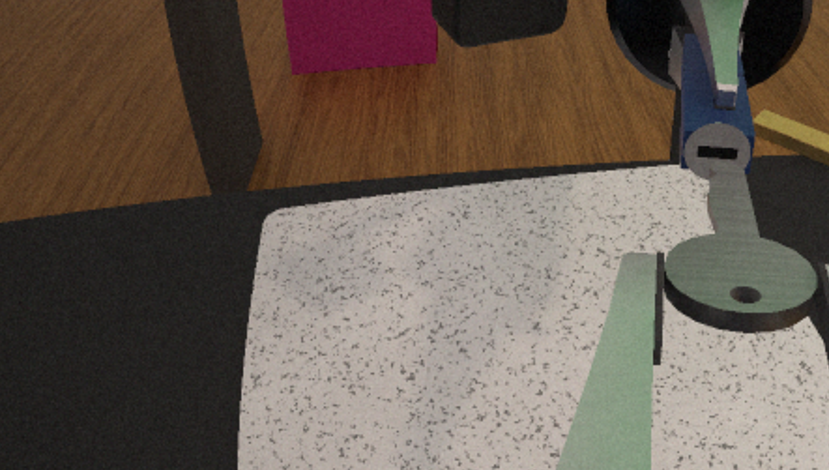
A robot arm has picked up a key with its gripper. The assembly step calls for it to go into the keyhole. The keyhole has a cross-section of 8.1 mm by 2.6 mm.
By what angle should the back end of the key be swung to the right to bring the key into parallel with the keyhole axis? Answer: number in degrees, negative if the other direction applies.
-1

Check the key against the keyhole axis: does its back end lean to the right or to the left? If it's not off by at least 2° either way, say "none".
none

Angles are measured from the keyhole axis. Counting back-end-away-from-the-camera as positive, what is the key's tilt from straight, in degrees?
-8 degrees

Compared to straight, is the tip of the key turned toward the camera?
No

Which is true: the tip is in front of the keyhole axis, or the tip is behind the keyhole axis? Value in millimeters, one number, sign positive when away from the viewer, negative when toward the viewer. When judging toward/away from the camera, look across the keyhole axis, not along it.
-3.4

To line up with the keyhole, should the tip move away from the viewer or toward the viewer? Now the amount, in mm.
away, 3.4 mm

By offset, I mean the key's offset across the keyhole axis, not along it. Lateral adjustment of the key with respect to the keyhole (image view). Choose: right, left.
Left

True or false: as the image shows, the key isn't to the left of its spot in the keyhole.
True
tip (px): (722, 166)
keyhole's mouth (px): (717, 152)
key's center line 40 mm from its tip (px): (740, 280)
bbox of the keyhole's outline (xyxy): [696, 145, 738, 160]
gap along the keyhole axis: 11.4 mm
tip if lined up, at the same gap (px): (719, 182)
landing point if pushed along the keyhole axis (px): (719, 137)
